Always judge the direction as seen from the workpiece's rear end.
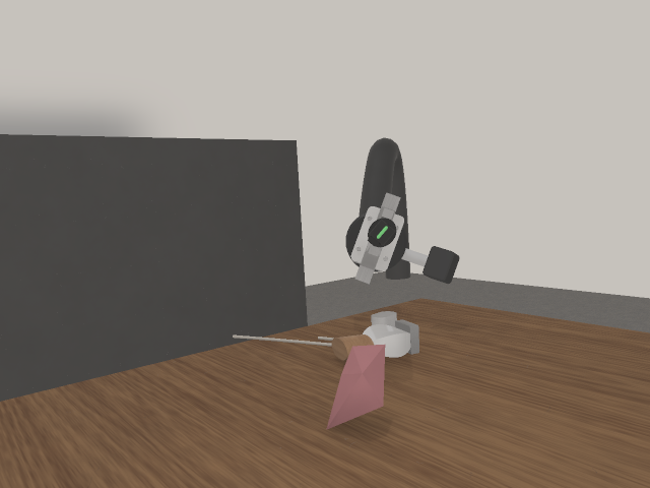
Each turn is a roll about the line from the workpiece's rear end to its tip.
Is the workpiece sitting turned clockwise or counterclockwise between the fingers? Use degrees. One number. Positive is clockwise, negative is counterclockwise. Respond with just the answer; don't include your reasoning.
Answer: -20
